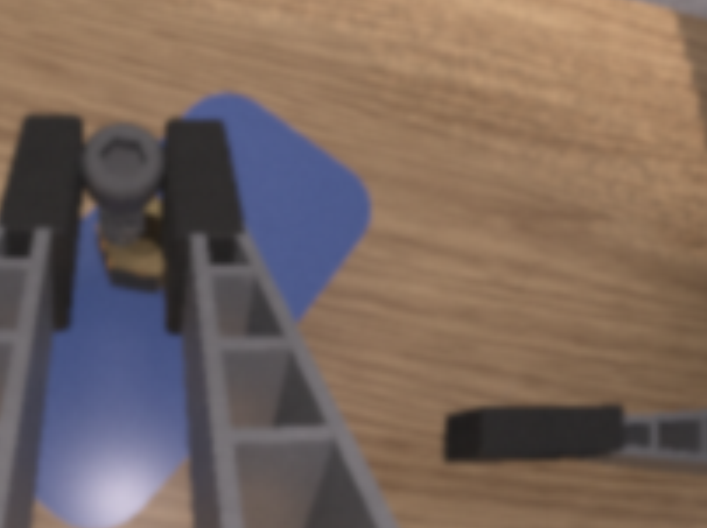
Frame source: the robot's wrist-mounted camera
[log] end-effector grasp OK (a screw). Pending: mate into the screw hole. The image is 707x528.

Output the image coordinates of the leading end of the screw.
(120, 226)
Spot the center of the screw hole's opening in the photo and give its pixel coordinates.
(142, 233)
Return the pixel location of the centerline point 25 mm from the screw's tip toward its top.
(122, 170)
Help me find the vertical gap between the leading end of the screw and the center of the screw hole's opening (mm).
1.6 mm
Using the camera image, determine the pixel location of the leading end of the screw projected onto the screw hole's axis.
(143, 230)
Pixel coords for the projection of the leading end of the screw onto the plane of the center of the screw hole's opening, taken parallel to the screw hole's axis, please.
(120, 229)
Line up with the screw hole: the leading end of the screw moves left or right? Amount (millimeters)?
right, 4.1 mm
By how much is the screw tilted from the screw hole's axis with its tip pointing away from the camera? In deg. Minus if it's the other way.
0
